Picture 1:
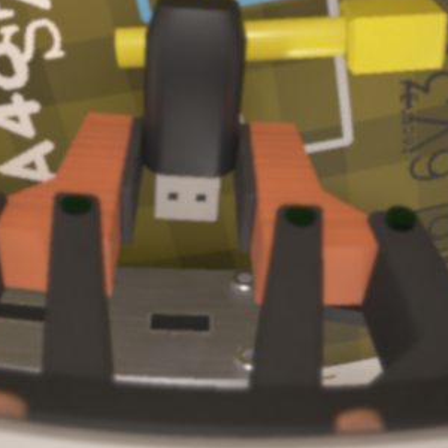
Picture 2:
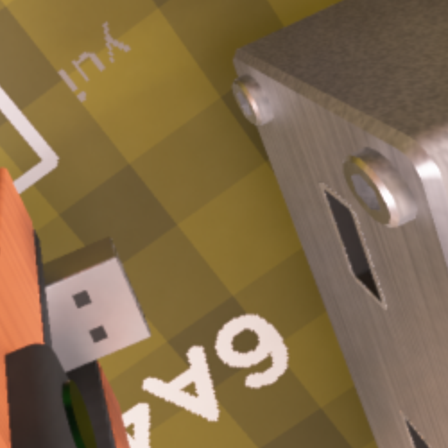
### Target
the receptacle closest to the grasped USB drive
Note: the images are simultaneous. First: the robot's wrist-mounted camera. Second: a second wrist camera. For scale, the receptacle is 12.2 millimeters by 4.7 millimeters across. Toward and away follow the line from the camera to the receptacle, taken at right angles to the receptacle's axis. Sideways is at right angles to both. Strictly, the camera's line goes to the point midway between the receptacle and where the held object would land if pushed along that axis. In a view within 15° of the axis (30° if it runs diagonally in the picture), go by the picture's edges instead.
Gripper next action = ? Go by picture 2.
Shift the grasped USB drive 5.5 mm down in the image and 5.3 mm towards the camera. Then guide it straight in.
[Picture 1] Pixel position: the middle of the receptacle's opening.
(180, 322)
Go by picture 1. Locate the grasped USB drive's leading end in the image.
(185, 213)
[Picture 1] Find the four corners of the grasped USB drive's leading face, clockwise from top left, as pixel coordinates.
(155, 204), (216, 207), (216, 222), (154, 218)
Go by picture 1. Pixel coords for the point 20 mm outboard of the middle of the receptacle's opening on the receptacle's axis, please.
(180, 252)
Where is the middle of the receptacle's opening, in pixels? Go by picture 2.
(352, 244)
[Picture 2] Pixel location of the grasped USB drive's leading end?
(130, 285)
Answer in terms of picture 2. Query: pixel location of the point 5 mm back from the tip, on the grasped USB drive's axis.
(92, 301)
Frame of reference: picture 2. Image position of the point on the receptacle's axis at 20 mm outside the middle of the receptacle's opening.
(181, 322)
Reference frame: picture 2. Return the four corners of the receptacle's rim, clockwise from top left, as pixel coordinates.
(323, 187), (350, 209), (383, 303), (354, 275)
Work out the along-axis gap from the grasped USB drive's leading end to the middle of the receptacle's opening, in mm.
23.7 mm
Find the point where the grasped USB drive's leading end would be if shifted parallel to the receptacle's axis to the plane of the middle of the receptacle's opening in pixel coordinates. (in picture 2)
(310, 203)
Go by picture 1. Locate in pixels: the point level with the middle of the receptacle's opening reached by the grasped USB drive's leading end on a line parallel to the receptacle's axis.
(184, 297)
